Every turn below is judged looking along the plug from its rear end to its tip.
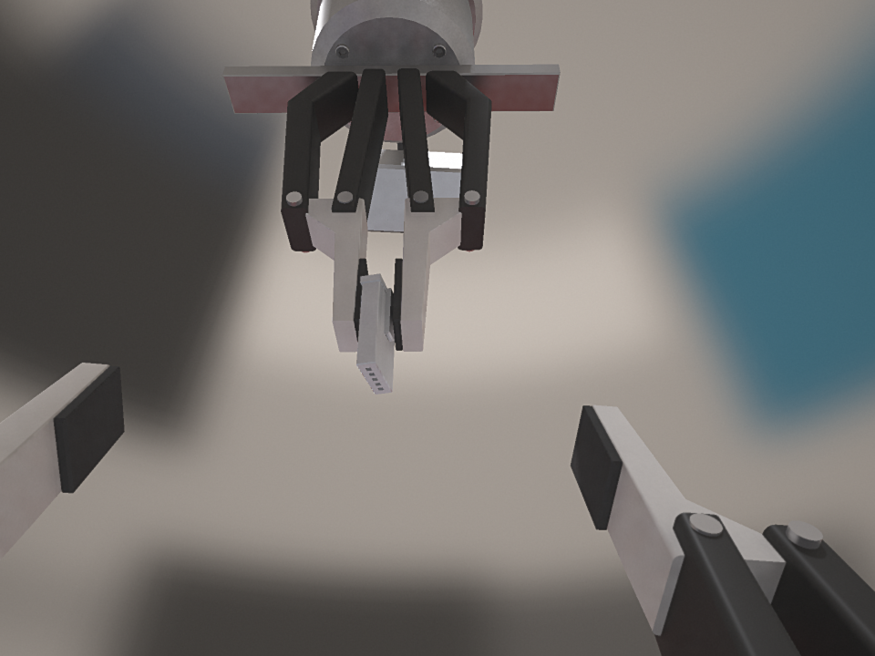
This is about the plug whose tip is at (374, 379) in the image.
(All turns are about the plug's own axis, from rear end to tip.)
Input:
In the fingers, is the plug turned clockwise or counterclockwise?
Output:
clockwise
